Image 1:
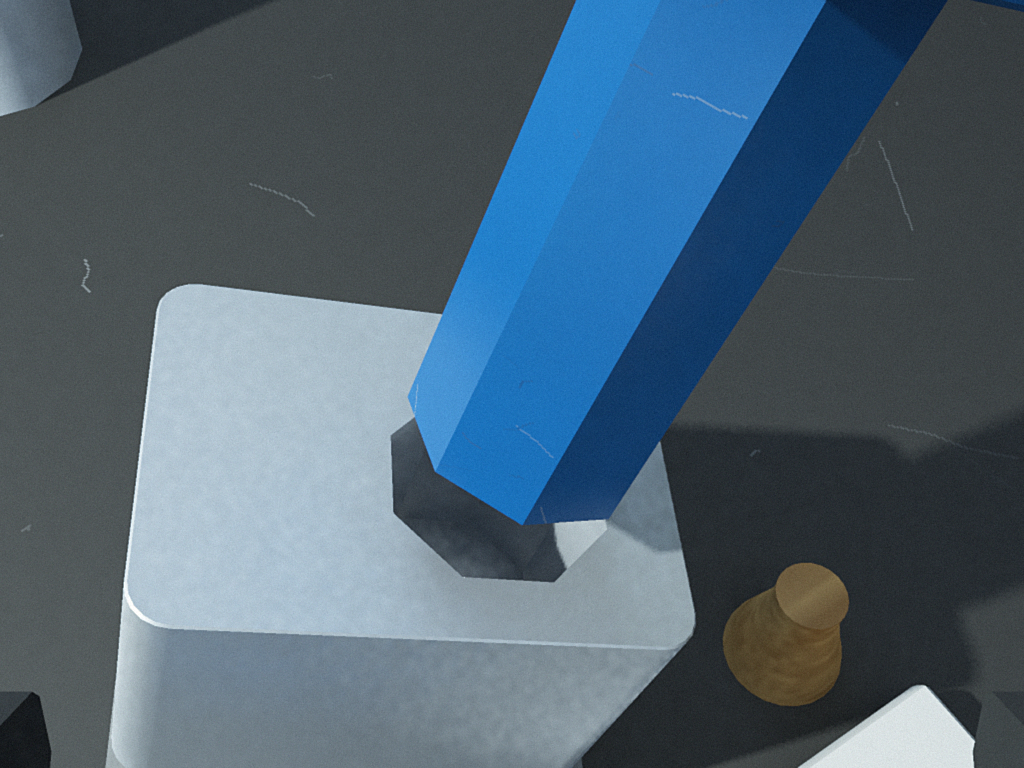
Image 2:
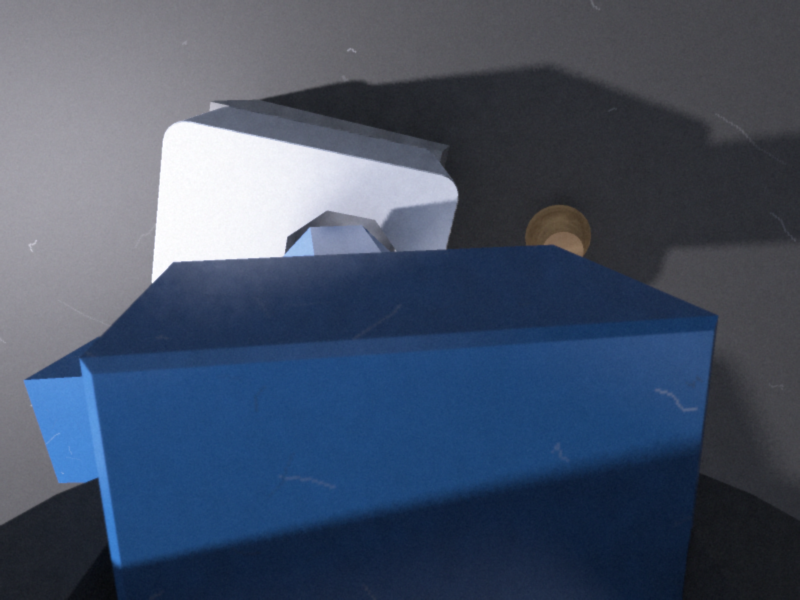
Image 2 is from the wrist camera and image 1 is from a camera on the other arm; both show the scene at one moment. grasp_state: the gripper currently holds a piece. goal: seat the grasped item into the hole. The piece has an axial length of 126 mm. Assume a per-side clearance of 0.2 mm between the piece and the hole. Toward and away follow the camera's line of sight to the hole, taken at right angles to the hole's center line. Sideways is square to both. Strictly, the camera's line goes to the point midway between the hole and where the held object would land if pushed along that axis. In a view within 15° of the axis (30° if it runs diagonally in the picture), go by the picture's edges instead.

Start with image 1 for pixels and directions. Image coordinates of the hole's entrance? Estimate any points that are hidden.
(499, 482)

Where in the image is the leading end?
(525, 430)

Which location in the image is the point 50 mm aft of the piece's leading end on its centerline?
(668, 164)

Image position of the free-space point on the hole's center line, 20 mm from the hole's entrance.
(536, 409)

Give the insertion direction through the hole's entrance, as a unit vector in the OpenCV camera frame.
[-0.29, 0.60, 0.75]

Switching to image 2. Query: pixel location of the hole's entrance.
(340, 270)

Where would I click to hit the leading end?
(338, 286)

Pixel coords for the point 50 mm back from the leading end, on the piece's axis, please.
(354, 342)

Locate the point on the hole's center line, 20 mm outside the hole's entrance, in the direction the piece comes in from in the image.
(338, 292)

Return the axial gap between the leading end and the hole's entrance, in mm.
14.7 mm

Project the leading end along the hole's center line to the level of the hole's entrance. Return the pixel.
(340, 270)

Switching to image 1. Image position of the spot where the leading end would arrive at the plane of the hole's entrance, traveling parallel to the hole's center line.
(498, 482)

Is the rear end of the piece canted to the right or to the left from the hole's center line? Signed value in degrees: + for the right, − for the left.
1

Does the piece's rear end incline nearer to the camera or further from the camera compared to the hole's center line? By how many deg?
further, 9°

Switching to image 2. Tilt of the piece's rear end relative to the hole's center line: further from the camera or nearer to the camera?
nearer

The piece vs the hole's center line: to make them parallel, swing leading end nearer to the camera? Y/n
yes
